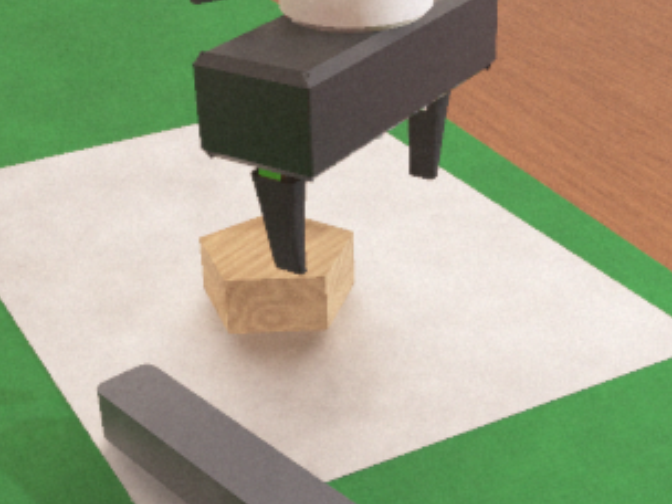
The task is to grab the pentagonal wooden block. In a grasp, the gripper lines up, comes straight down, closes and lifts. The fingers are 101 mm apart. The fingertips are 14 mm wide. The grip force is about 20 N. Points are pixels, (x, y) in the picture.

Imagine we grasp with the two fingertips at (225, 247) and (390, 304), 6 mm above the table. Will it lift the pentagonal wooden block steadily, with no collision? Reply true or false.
true
